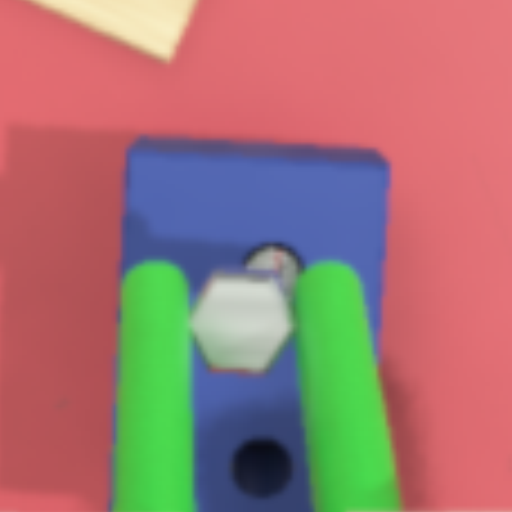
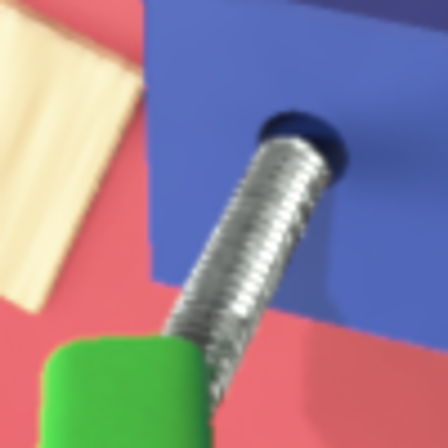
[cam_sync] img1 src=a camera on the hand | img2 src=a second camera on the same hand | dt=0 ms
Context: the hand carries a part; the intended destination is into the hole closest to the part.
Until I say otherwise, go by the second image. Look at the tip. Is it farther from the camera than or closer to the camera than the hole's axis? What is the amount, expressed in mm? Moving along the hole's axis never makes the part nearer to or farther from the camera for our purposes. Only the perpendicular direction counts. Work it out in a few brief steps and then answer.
Tip at (293, 165), hole at (303, 151)
Gap along the axis ≈ 2.0 mm
Pushed straight in, it lands at (301, 150)
Its miss has a component of 0.6 px farther from the camera
Scale that way ≈ 10.1 px/mm
Offset = 0.6 / 10.1 = 0.1 mm
Answer: 0.1 mm farther
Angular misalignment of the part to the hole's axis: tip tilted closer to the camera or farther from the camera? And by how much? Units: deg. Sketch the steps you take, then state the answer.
Tip at (293, 165)
10 mm back along its center line: (248, 253)
If it were straight, that would be at (250, 244)
The difference has a component of 9.5 px farther from the camera
At about 10.21 px/mm, that's 9.5 / 10.21 = 0.9 mm
Its back end leans asin(0.9 / 10) = 5° that way, so its tip points closer to the camera
Answer: 5° closer
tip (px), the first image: (273, 275)
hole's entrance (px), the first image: (273, 273)
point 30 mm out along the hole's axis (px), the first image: (277, 316)
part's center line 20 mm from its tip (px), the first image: (257, 298)
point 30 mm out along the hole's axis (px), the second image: (162, 410)
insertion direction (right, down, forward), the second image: [0.37, -0.66, 0.66]
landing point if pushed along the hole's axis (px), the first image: (273, 272)
